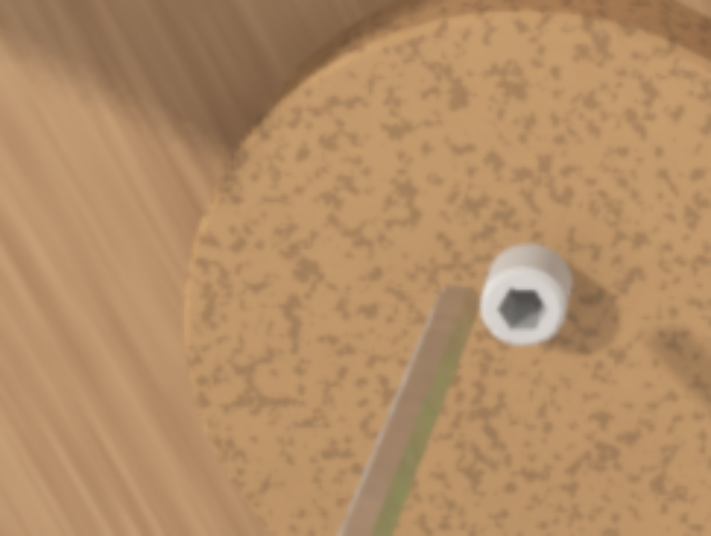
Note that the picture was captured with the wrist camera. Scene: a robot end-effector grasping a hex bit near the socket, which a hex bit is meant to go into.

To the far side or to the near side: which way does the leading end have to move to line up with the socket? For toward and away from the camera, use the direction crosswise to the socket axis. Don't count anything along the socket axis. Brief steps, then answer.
Leading end at (459, 300), socket at (522, 309)
Gap along the axis ≈ 8.5 mm
Pushed straight in, it lands at (479, 238)
Its miss has a component of 57.2 px to the near side
Scale that way ≈ 13.06 px/mm
Offset = 57.2 / 13.06 = 4.4 mm
So: Far side
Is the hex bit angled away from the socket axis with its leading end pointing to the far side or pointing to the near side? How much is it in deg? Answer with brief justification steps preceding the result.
If it were straight, the hex bit would be seen about 30° from end-on
It's seen about 44° from end-on
Its back end leans 44 - 30 = 14° to the far side, so its leading end points to the near side
So: 14° to the near side
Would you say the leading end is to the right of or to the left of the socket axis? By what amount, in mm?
4.3 mm left
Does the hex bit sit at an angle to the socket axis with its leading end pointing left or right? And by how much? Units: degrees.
3° right
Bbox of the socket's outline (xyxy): [498, 289, 546, 329]
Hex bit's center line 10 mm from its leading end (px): (414, 410)
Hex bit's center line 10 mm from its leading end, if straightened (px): (432, 382)
